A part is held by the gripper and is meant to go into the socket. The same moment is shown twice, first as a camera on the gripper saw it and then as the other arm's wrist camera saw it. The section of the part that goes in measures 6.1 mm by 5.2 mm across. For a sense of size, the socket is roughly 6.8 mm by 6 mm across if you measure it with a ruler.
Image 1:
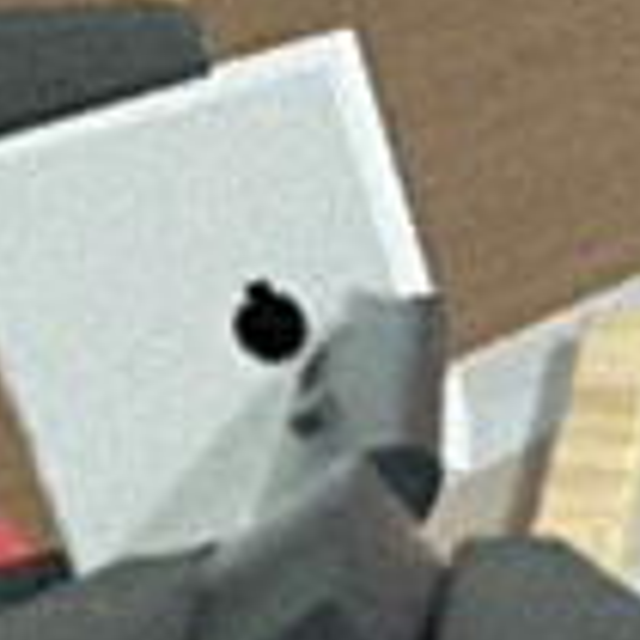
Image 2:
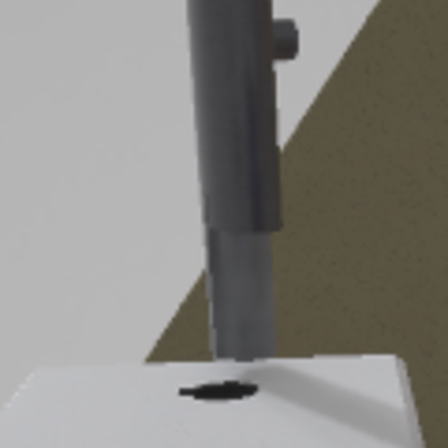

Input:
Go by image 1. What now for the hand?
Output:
Roll the part 19 degrees clockwise, as seen from its back end. Shift the part 9.0 mm left and 0.6 mm toward the bottom of the picture. Then guide it straight in.
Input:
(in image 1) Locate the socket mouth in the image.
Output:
[270, 327]
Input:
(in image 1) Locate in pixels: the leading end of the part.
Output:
[379, 322]
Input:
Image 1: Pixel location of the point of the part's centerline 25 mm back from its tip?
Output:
[364, 397]
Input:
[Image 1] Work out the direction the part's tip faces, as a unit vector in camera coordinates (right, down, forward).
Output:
[-0.04, -0.34, 0.94]
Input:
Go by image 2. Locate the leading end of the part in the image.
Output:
[249, 355]
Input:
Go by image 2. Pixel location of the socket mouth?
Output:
[224, 391]
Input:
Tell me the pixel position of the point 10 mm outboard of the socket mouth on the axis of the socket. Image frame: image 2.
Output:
[216, 277]
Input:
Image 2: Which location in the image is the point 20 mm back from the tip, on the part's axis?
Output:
[236, 134]
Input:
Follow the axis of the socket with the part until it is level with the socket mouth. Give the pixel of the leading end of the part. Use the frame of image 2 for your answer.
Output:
[250, 365]
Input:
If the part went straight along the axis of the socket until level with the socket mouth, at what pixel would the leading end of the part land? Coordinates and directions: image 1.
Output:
[379, 319]
